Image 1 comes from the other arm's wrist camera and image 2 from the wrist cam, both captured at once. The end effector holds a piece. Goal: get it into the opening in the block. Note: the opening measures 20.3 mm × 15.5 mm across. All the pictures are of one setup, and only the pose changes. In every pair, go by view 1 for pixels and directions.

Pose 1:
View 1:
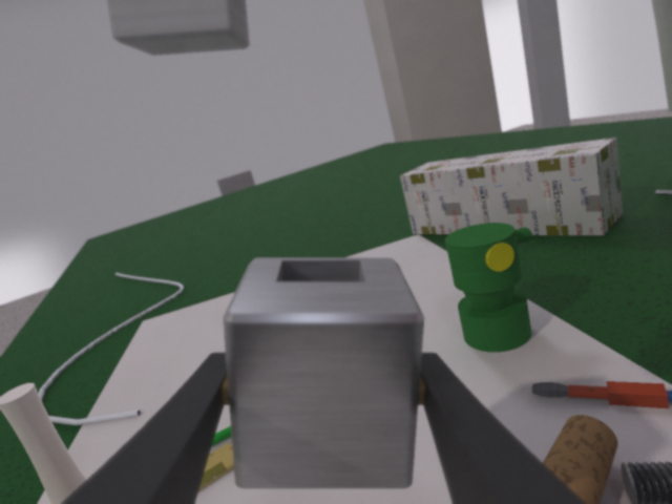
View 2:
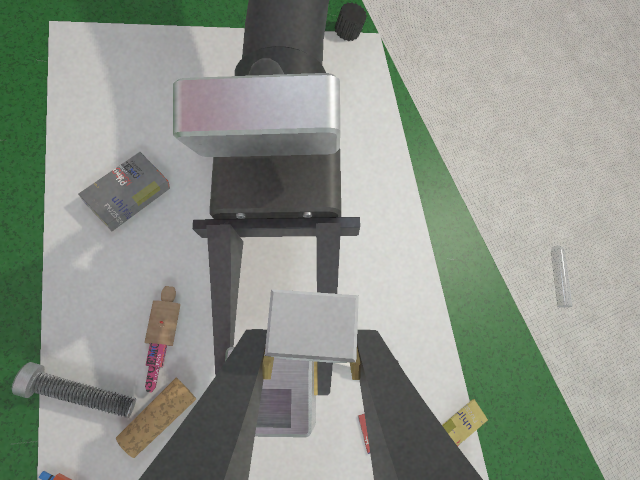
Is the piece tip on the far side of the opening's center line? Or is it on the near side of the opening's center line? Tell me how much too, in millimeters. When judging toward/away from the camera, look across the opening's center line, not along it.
20.9 mm to the near side

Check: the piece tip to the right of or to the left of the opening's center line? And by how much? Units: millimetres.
24.3 mm left

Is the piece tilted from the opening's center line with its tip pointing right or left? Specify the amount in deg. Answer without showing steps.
3° right

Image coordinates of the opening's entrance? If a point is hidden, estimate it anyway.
(320, 270)

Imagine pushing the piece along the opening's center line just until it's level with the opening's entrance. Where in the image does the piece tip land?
(208, 311)

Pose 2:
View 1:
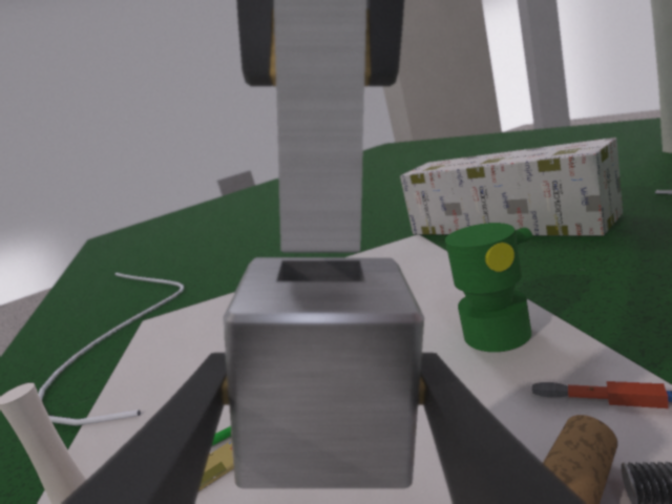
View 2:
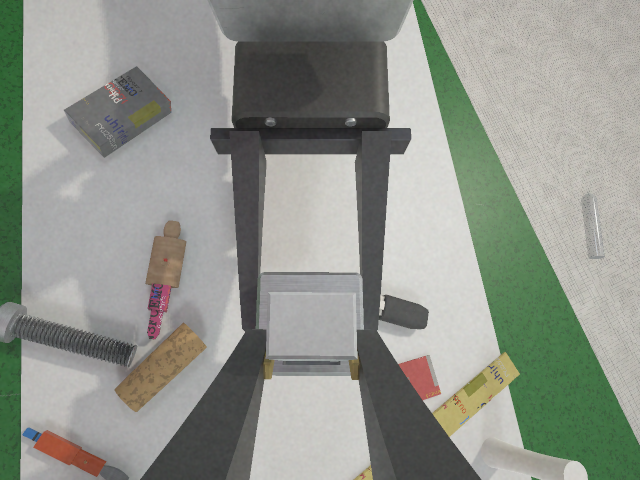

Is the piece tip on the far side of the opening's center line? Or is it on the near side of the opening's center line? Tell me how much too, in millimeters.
0.0 mm

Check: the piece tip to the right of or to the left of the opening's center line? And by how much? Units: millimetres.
0.0 mm

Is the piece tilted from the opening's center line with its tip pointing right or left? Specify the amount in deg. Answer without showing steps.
0°

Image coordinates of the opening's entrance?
(320, 270)

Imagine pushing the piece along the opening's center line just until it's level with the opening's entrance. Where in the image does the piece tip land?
(320, 270)
